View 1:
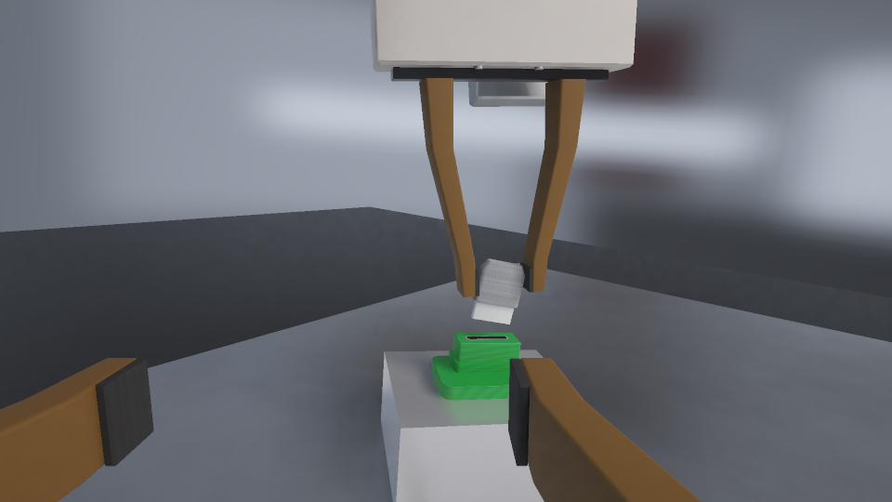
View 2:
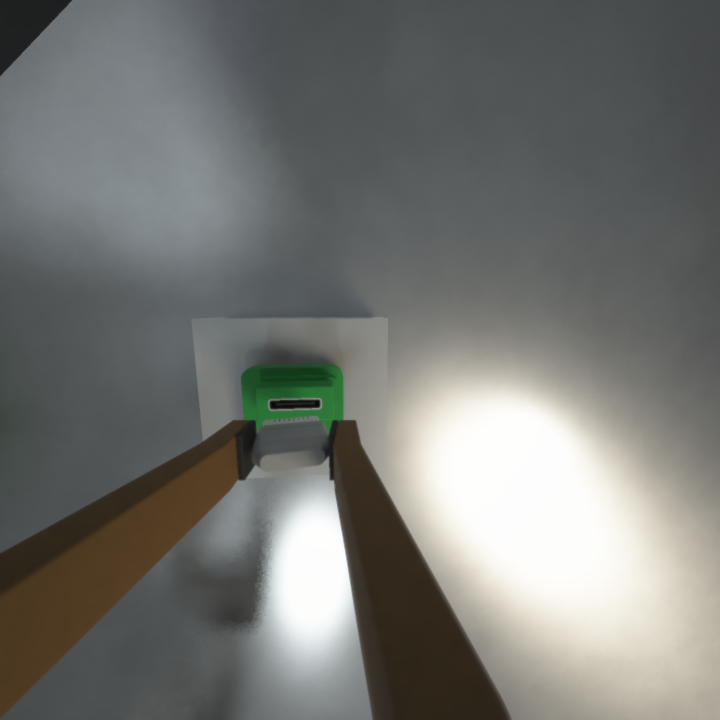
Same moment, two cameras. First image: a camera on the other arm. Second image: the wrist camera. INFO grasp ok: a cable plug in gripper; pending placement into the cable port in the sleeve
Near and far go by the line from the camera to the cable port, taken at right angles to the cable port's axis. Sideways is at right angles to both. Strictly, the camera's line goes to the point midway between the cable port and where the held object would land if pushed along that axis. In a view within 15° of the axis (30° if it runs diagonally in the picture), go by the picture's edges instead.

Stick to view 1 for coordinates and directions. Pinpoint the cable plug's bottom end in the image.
(490,320)
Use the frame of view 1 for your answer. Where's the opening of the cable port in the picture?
(486,337)
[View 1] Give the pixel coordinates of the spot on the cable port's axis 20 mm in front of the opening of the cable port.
(489,307)
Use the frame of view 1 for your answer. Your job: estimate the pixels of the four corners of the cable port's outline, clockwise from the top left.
(466,336), (505,336), (507,338), (468,339)
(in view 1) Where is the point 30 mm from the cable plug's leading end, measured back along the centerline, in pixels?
(502,274)
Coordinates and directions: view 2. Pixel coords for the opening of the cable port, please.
(295,404)
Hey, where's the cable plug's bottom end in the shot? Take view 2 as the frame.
(291,421)
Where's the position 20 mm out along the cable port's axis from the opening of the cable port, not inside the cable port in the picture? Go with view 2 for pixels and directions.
(289,418)
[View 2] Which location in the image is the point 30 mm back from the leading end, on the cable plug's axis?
(292,450)
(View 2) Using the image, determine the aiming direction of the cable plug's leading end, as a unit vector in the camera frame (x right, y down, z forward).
[-0.24, -0.16, 0.96]
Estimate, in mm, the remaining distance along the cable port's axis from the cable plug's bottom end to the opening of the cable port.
13 mm
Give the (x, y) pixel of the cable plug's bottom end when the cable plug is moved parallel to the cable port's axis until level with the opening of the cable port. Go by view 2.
(295,412)
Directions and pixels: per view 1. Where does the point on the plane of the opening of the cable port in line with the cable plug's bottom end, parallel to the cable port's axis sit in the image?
(488,340)
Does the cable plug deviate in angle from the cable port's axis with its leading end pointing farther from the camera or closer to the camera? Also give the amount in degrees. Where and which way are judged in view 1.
closer, 3°
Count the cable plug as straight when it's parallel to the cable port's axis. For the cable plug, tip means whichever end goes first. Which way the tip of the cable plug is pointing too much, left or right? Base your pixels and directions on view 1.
It points too much to the left.
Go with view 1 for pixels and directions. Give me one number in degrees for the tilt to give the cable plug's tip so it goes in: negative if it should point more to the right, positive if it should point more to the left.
-8°
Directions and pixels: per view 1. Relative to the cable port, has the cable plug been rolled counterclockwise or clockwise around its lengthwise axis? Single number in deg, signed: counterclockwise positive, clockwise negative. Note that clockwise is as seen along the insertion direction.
0
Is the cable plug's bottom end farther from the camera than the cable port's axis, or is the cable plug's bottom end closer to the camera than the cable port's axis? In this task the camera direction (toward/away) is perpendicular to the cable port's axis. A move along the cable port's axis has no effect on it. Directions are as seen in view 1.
closer
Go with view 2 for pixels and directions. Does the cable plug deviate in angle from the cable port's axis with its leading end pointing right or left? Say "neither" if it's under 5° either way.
left
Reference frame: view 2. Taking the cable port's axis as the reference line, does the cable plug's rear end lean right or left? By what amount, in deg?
right, 8°
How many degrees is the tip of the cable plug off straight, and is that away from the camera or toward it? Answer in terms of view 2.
4°, away from the camera
